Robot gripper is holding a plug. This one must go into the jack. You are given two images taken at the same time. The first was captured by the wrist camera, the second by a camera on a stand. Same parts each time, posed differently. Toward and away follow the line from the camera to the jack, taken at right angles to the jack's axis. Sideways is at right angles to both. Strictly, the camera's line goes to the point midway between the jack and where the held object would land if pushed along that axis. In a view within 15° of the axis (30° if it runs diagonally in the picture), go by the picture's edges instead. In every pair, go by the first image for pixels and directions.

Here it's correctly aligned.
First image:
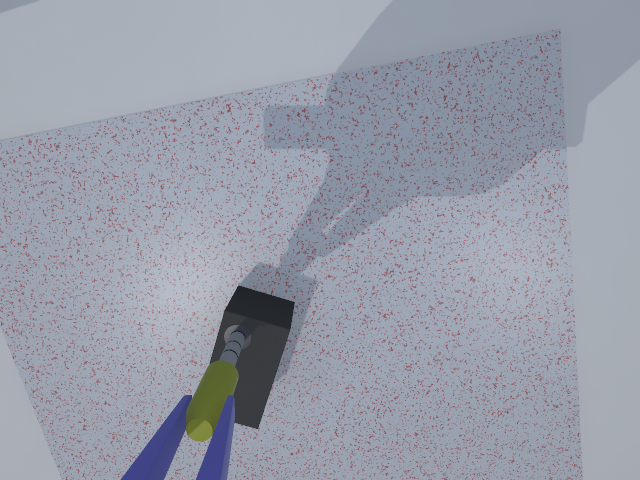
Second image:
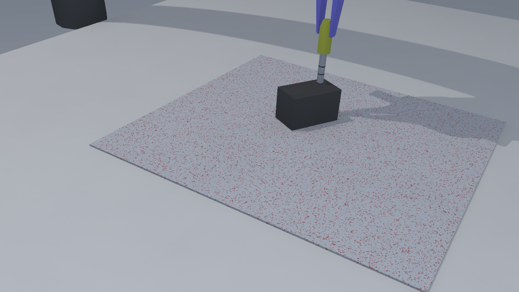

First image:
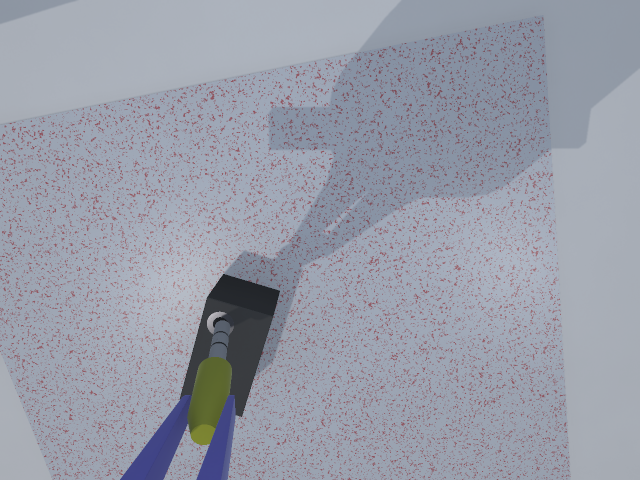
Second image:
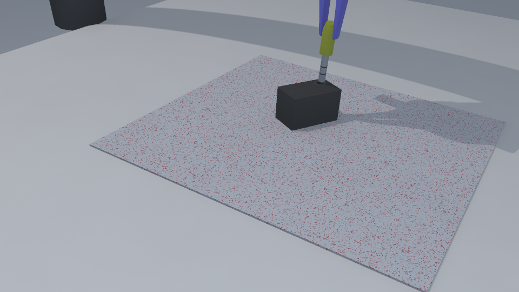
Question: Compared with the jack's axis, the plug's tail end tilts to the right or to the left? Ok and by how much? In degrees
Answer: 9° right
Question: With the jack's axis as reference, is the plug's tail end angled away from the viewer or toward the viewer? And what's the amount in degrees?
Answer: 3° away
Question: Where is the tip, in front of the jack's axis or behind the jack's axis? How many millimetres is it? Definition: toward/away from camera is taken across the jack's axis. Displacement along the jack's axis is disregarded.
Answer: 0.9 mm in front

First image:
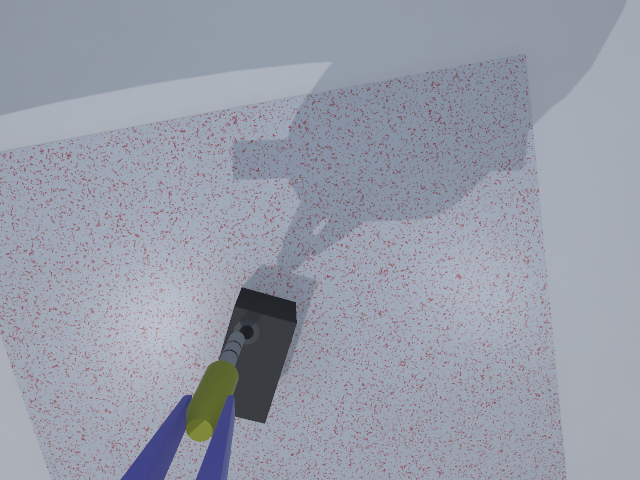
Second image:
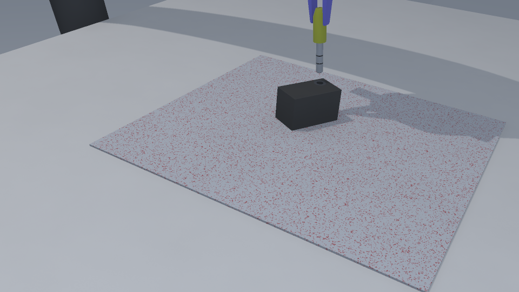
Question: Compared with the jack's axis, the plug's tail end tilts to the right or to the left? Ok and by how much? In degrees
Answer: 3° left
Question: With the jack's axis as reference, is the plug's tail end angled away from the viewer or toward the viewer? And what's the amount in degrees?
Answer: 5° away
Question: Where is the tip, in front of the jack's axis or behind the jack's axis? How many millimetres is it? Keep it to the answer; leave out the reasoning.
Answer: 0.6 mm in front

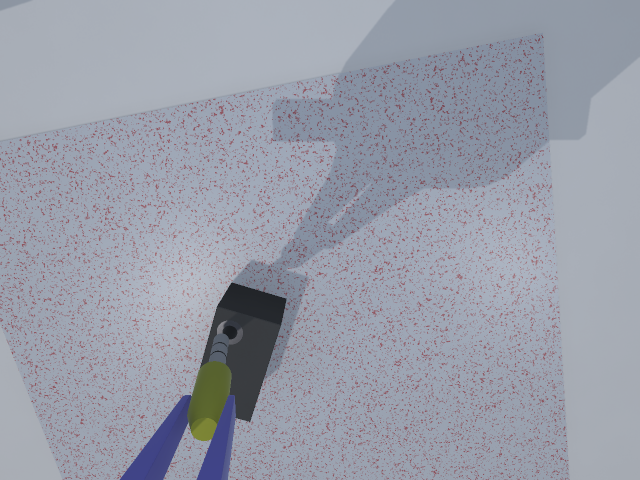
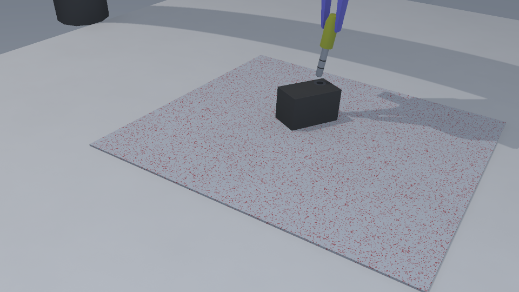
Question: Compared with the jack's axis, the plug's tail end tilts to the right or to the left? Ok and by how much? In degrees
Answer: 7° right
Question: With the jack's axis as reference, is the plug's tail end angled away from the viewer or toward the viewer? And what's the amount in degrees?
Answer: 4° toward
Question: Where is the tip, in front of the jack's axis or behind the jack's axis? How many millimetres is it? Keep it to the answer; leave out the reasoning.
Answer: 1.2 mm behind
